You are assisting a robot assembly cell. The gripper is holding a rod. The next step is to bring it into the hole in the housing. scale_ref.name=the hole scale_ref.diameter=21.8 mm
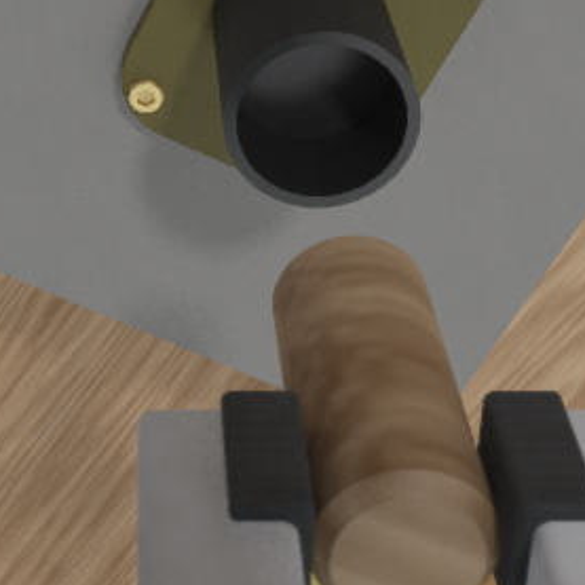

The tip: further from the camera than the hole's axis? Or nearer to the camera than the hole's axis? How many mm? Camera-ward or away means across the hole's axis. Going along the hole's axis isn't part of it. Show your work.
Tip at (347, 293), hole at (322, 122)
Gap along the axis ≈ 30.1 mm
Pushed straight in, it lands at (320, 164)
Its miss has a component of 41.2 px further from the camera
Scale that way ≈ 6.89 px/mm
Offset = 41.2 / 6.89 = 6.0 mm
Answer: further, 6.0 mm

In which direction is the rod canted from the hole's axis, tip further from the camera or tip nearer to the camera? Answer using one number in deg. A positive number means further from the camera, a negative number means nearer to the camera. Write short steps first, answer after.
Tip at (347, 293)
30 mm back along its center line: (387, 469)
If it were straight, that would be at (385, 468)
The difference has a component of 0.9 px further from the camera
At about 8.42 px/mm, that's 0.9 / 8.42 = 0.1 mm
Its rear end leans asin(0.1 / 30) = 0° that way
Answer: 0
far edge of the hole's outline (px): (338, 194)
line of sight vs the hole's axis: 28 degrees
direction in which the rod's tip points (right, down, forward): [-0.01, -0.42, 0.91]
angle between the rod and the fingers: 1 degree
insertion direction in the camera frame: [0.00, -0.42, 0.91]
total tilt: 0 degrees
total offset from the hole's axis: 6.1 mm
